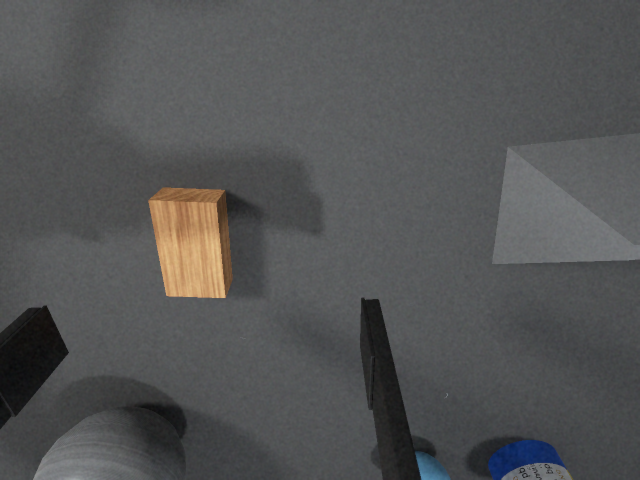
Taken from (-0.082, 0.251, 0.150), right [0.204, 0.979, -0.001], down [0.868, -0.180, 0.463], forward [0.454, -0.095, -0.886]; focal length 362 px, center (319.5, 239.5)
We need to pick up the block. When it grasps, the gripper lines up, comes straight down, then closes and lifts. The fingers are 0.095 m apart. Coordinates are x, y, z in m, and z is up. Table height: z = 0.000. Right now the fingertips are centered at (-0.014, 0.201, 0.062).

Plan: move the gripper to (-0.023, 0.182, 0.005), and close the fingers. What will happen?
It's held firmly, and lifts cleanly.
